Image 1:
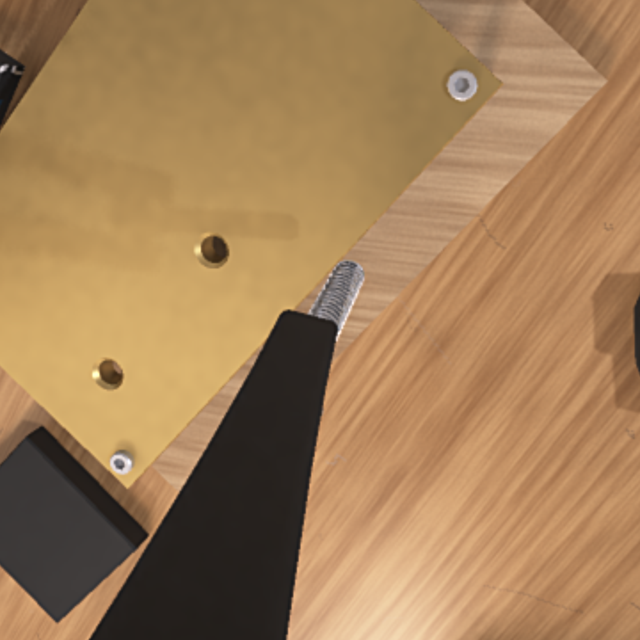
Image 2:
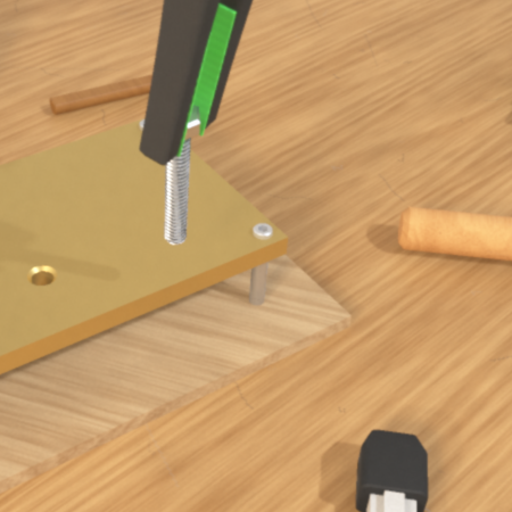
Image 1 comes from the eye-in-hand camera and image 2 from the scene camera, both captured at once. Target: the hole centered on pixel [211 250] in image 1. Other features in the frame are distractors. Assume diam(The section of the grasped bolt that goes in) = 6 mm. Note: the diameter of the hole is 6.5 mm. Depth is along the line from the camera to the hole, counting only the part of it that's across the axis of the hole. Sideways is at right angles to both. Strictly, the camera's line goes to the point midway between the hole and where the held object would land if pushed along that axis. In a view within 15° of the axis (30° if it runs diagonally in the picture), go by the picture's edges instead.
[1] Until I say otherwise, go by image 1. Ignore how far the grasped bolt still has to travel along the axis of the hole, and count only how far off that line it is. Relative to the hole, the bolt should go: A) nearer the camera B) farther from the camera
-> B
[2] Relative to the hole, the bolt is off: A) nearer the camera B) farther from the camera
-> A
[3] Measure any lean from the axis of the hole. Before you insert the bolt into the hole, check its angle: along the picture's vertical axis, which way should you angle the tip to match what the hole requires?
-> Down
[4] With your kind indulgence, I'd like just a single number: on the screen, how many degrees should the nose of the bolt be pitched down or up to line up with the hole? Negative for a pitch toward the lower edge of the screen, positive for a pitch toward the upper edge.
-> -10°
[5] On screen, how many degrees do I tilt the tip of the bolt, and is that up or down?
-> 10°, down
